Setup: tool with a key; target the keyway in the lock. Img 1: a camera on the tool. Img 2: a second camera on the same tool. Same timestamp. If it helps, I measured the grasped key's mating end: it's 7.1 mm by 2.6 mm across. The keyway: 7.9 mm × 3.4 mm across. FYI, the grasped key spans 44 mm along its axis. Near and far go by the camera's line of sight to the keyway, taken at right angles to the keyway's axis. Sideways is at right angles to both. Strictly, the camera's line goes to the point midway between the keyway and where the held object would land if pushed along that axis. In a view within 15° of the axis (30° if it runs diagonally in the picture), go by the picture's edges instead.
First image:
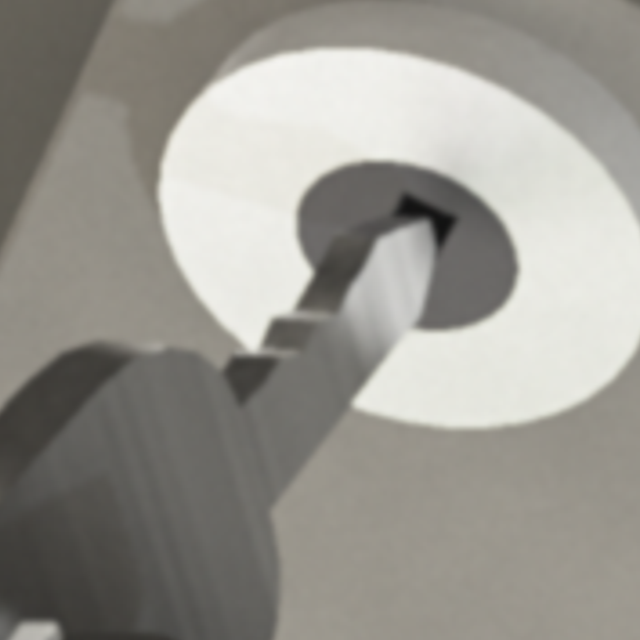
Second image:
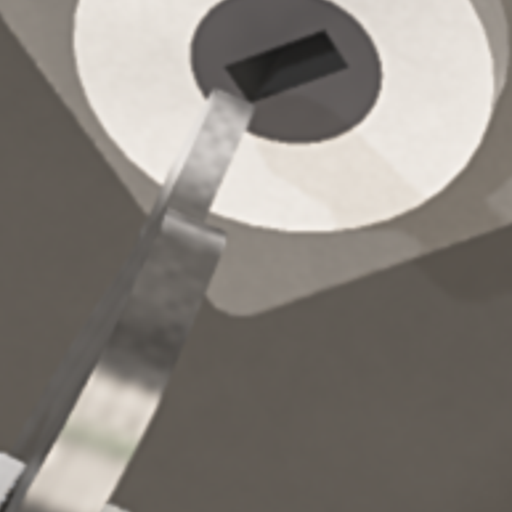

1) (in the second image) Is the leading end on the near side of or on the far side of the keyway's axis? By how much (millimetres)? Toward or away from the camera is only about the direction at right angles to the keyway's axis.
3.3 mm to the far side
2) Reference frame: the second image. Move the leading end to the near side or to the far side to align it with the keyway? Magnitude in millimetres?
3.3 mm to the near side
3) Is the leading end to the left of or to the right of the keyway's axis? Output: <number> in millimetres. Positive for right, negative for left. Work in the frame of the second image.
-2.0
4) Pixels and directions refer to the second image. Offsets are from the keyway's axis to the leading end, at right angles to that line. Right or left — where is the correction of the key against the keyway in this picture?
Right
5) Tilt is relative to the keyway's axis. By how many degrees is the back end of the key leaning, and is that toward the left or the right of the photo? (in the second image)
4.8°, toward the right.
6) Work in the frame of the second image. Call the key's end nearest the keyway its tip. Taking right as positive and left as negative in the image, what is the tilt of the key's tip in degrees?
-4.8°
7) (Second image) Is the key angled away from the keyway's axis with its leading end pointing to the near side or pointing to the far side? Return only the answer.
Near side
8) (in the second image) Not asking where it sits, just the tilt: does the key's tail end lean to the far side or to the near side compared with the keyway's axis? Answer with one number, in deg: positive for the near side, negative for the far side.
-2.9
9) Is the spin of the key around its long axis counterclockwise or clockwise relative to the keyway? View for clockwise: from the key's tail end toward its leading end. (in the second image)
Counterclockwise
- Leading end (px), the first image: [410, 232]
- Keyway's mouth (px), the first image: [407, 247]
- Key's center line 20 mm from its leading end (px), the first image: [216, 472]
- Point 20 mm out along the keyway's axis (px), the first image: [254, 498]
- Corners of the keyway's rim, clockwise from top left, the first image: [404, 190], [459, 217], [410, 302], [356, 276]
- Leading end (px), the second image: [226, 106]
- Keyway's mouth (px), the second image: [286, 66]
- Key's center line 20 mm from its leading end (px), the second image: [136, 302]
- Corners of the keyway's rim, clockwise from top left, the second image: [223, 66], [324, 28], [349, 67], [249, 103]
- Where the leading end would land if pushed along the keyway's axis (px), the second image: [239, 86]
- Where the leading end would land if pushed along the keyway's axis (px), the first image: [428, 203]
